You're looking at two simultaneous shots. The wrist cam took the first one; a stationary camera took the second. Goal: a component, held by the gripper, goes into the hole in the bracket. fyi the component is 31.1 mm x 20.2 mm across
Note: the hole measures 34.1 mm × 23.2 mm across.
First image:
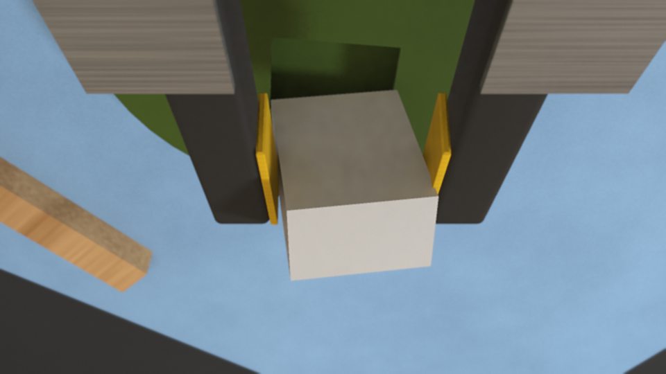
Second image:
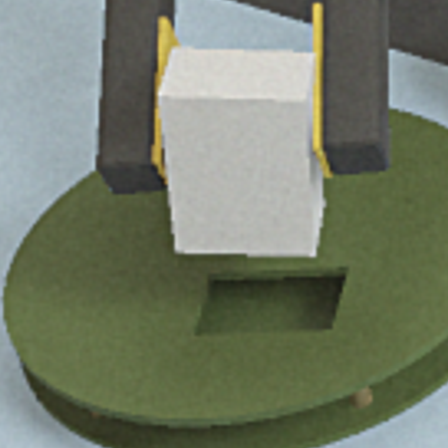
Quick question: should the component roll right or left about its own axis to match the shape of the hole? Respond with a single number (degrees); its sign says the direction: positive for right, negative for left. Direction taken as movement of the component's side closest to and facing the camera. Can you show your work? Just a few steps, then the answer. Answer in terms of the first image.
Across its leading end, its midline runs from (272,134) to (395,123)
Matched to the hole, that would run from (272,129) to (394,128)
So it's rolled about 5° left
Final answer: 5
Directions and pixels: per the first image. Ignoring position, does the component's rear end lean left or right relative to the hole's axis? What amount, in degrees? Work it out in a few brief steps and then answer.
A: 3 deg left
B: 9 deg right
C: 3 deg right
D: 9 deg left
Leading end at (334,128)
30 mm back along its center line: (353,205)
If it were straight, that would be at (333,210)
The difference has a component of 20.5 px right
At about 4.51 px/mm, that's 20.5 / 4.51 = 4.5 mm
Its rear end leans asin(4.5 / 30) = 9° that way, so its leading end points left
Final answer: B
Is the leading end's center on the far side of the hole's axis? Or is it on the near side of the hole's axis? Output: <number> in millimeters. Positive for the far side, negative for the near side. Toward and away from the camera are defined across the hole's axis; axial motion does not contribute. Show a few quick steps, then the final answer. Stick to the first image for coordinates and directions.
The first image: leading end at (334,128), hole at (332,79)
The second image: leading end at (251,228), hole at (269,300)
Let g be the gap along the axis, d the offset away from the first image's camera, and s the offset to the right in the first image
s ≈ 0.7 mm
In the first image it looks 12.3 mm out along the axis: 0.55 g + 0.83 d = 12.3
In the second image it looks 17.0 mm out along the axis: 0.8 g - 0.57 d - 0.18 s = 17.0
Solving: g = 21.7 mm, d = 0.4 mm
Final answer: 0.4
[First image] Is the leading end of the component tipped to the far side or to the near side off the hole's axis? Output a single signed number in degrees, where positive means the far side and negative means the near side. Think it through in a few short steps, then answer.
Leading end at (334,128)
30 mm back along its center line: (353,205)
If it were straight, that would be at (333,210)
The difference has a component of 4.1 px to the near side
At about 3.28 px/mm, that's 4.1 / 3.28 = 1.2 mm
Its rear end leans asin(1.2 / 30) = 2° that way, so its leading end points to the far side
Final answer: 2
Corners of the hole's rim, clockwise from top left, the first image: (271,37), (400,47), (389,118), (269,109)
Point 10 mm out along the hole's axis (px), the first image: (332,100)
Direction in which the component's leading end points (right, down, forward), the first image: [-0.14, -0.63, 0.77]
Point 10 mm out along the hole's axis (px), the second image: (260,267)
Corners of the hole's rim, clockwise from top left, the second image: (210,273), (348,267), (331,329), (188,335)
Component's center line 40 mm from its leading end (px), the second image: (238,78)
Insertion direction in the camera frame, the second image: [0.09, 0.75, 0.65]
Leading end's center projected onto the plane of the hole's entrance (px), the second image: (272,301)
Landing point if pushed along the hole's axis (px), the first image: (335,80)
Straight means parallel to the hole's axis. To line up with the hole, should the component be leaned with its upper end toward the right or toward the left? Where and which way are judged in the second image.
Its upper end should be leaned toward the left.
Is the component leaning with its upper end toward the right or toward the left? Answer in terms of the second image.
Its upper end is leaning toward the right.
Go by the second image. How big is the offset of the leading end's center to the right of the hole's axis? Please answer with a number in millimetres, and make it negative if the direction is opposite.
0.5
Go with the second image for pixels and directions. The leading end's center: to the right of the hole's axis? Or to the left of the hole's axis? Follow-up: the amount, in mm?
Right, 0.5 mm
